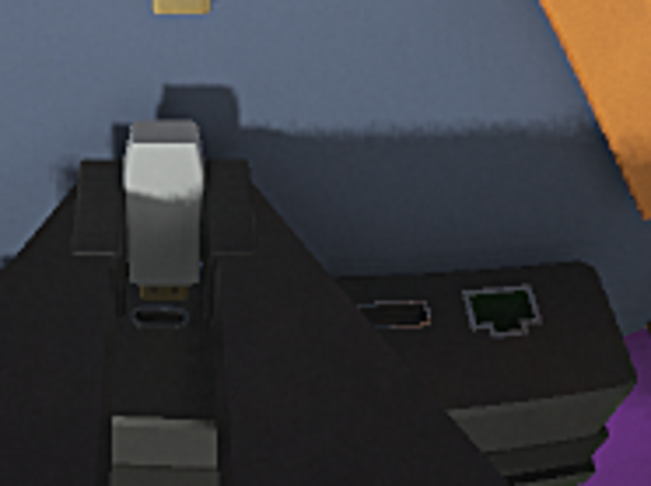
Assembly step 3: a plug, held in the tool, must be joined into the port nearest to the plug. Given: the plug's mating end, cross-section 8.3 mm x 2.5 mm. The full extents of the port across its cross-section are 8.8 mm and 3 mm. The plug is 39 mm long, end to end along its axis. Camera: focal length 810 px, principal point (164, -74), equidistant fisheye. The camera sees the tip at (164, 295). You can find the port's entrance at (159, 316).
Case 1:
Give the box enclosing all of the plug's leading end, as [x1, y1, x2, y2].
[140, 289, 188, 300]

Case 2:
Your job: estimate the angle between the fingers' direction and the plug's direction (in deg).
90°

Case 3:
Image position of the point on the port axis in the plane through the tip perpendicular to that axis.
(159, 297)

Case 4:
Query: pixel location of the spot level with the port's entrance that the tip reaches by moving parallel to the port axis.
(164, 314)

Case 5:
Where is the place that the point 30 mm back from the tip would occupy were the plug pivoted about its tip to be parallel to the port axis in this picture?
(164, 178)

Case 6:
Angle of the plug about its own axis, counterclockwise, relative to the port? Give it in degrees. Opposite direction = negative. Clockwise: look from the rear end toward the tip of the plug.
3

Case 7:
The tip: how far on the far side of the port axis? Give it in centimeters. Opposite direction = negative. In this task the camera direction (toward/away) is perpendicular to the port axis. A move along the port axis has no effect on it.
0.05

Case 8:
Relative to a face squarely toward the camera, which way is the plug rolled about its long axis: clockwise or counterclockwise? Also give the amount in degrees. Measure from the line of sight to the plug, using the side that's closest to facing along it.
0°
